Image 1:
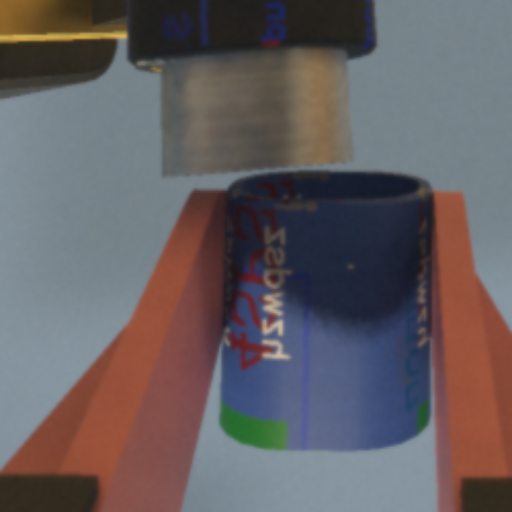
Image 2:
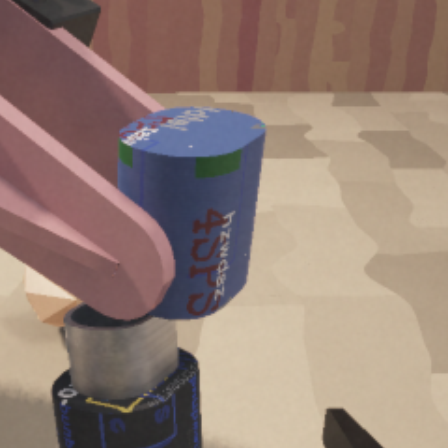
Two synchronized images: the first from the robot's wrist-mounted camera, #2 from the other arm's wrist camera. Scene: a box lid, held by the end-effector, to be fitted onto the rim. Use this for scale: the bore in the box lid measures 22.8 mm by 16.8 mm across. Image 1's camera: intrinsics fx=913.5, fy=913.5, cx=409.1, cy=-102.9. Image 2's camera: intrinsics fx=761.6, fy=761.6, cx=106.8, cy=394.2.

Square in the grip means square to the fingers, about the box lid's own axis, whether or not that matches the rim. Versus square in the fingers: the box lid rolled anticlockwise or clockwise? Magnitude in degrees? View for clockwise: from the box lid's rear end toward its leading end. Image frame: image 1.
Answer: 0°
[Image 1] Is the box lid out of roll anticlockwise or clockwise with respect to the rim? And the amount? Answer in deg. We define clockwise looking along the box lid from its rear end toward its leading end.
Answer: 0°
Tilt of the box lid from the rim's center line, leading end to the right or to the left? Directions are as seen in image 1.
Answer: Right
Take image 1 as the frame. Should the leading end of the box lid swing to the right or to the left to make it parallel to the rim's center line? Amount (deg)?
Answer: Left, 4°
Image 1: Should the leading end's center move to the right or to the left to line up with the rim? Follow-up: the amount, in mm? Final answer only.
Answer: Left, 8.5 mm
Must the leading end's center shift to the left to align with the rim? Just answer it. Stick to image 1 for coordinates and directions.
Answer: Yes
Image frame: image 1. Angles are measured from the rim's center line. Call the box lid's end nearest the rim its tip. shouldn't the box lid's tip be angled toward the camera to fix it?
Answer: no
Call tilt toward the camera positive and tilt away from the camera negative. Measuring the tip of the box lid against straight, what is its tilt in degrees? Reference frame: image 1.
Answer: +10°
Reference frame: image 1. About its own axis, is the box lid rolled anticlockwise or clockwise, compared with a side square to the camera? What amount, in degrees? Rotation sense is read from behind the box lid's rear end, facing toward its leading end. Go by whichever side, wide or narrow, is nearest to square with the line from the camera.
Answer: Anticlockwise, 4°
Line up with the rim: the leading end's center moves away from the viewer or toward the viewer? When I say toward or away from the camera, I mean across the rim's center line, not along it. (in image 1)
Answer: Toward
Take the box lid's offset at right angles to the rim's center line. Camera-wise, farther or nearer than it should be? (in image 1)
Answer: Farther
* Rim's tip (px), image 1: (259, 169)
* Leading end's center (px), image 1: (330, 184)
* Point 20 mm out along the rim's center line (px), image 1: (266, 355)
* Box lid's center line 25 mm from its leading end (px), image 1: (326, 393)
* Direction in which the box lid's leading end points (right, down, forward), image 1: [0.01, -0.99, 0.11]
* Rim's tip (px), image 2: (120, 307)
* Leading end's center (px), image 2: (182, 284)
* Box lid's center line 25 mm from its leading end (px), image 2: (192, 143)
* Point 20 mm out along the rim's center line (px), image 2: (110, 193)
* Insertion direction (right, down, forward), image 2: [0.09, 0.89, 0.44]
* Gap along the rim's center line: 2.5 mm
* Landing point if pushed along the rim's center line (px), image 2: (183, 298)
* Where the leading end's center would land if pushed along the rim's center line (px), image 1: (329, 163)
